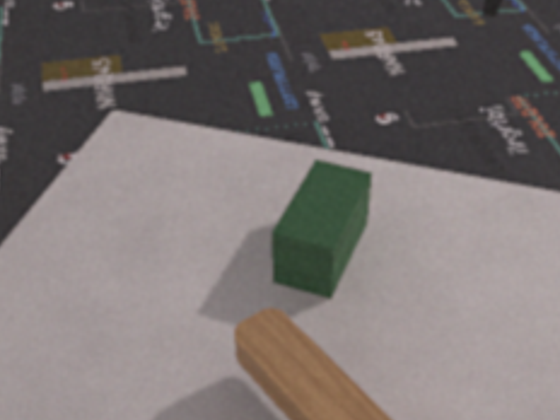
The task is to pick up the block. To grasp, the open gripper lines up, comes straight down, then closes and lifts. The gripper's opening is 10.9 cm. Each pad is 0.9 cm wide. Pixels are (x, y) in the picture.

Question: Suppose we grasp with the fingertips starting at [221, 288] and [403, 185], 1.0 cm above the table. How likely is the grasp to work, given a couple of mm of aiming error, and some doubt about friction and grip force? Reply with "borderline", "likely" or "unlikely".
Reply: likely
